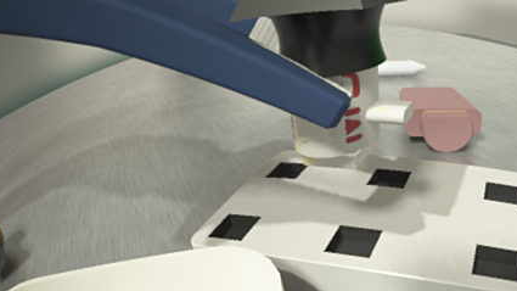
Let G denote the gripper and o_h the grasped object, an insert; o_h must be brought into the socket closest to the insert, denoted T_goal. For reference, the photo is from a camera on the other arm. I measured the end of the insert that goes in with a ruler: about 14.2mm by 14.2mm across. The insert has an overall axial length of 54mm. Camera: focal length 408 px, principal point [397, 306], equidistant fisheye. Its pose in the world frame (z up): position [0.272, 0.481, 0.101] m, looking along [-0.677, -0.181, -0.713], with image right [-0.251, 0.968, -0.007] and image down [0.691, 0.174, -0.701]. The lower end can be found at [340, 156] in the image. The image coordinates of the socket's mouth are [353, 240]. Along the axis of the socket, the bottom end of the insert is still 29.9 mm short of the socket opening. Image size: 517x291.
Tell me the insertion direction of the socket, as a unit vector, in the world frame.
[0.00, 0.00, -1.00]

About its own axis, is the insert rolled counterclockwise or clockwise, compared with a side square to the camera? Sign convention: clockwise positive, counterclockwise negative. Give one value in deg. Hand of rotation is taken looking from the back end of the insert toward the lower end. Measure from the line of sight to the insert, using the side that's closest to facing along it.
25

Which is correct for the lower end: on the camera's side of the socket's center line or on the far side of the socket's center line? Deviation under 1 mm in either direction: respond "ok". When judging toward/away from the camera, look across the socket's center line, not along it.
Camera's side

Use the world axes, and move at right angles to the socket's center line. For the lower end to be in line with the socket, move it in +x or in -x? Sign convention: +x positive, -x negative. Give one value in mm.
-3

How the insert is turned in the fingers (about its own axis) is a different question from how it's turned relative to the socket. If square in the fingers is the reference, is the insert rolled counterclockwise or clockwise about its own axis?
Clockwise

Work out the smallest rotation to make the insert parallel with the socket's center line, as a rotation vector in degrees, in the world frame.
[0, 0, 0]
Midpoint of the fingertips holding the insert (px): [349, 90]
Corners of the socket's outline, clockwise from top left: [339, 225], [383, 230], [369, 258], [323, 251]
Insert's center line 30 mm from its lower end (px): [331, 43]
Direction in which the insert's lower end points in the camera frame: [0.01, 0.70, 0.72]
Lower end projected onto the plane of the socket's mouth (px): [348, 247]
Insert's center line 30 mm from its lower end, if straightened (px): [331, 43]
